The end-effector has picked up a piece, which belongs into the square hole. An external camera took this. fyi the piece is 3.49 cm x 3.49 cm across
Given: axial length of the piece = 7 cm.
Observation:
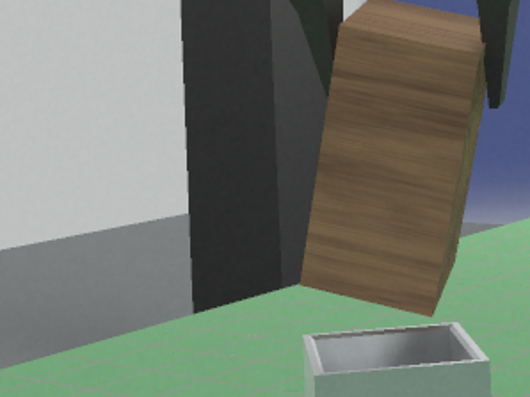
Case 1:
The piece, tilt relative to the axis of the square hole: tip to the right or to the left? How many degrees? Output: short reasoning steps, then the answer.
Tip at [380, 273]
50 mm back along its center line: [410, 96]
If it were straight, that would be at [372, 85]
The difference has a component of 37.0 px to the right
At about 3.82 px/mm, that's 37.0 / 3.82 = 9.7 mm
Its tail end leans asin(9.7 / 50) = 11° that way, so its tip points to the left
Answer: Left, 11°

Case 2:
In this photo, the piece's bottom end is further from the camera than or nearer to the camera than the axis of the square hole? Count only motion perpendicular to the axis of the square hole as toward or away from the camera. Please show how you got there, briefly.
Tip at [380, 273], square hole at [391, 346]
Gap along the axis ≈ 18.4 mm
Pushed straight in, it lands at [383, 342]
Its miss has a component of 4.9 px further from the camera
Scale that way ≈ 0.92 px/mm
Offset = 4.9 / 0.92 = 5.3 mm
Answer: Further

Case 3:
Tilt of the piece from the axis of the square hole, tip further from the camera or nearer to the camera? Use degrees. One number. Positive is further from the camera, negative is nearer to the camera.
16

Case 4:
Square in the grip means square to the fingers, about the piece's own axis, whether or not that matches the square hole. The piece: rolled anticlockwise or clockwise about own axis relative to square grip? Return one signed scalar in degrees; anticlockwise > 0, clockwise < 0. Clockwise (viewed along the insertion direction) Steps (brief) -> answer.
Across its tip, its midline runs from [317, 258] to [444, 288]
Square in the fingers, that would run from [320, 255] to [442, 291]
So it's rolled about 6° anticlockwise
Answer: 6

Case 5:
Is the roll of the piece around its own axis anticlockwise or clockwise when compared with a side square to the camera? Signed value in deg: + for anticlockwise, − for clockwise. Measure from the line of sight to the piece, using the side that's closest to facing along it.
-9

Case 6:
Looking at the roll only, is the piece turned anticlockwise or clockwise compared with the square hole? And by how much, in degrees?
Clockwise, 19°

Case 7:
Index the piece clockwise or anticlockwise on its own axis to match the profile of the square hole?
Anticlockwise

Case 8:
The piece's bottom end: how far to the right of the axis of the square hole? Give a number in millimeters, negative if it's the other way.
-2.0

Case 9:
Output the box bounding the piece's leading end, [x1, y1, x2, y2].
[299, 233, 455, 317]

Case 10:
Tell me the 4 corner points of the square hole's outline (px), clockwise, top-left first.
[313, 336], [449, 325], [476, 358], [324, 371]

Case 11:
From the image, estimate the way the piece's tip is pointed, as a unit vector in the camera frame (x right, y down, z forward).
[-0.16, 0.96, 0.24]

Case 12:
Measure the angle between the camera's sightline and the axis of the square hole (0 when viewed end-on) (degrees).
76°

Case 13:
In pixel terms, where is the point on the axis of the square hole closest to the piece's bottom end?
[388, 276]
